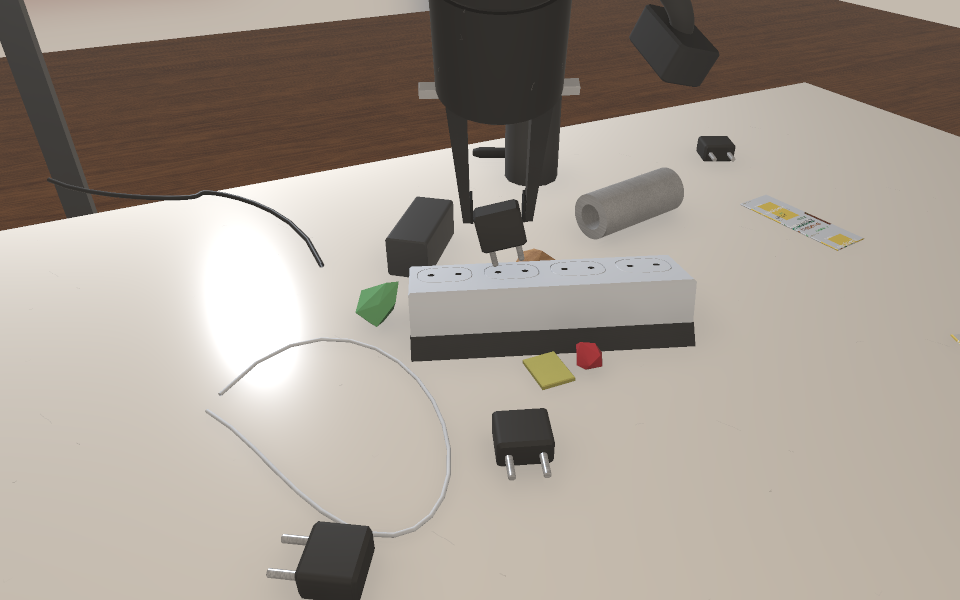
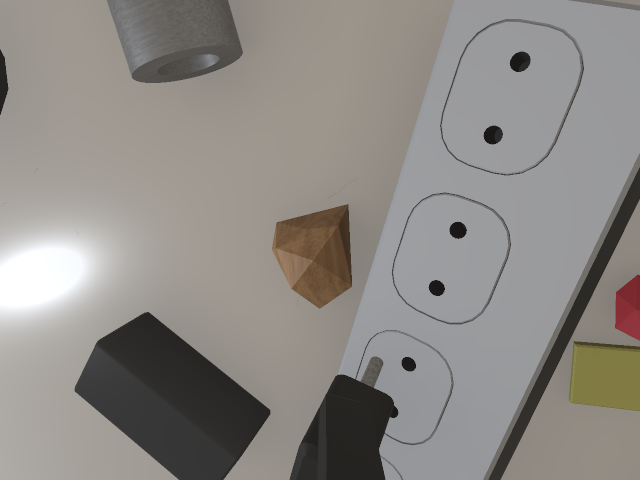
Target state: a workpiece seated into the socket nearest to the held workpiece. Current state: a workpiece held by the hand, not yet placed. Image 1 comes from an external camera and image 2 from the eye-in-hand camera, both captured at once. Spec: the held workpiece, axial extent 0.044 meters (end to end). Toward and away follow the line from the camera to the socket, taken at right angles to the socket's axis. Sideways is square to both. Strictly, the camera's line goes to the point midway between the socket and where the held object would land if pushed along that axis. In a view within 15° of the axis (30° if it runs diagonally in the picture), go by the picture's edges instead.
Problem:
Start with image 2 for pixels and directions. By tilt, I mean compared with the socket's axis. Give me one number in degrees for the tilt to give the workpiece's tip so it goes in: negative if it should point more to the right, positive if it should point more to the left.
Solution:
-15°
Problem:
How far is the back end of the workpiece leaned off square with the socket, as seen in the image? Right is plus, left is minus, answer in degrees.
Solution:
15°
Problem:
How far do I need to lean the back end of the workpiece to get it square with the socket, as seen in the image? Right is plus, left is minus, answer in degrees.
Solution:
-15°
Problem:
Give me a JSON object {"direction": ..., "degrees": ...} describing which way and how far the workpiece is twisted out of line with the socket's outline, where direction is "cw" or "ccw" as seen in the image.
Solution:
{"direction": "cw", "degrees": 3}
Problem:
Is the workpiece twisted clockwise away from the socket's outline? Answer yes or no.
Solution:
Yes
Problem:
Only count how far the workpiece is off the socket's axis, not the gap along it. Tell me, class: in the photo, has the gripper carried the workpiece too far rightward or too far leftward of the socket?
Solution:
It has carried it too far leftward.
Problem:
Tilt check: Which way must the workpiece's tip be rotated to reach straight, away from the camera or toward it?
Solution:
The tip must be rotated 9° away from the camera.
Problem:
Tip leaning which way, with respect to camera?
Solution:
Toward the camera.
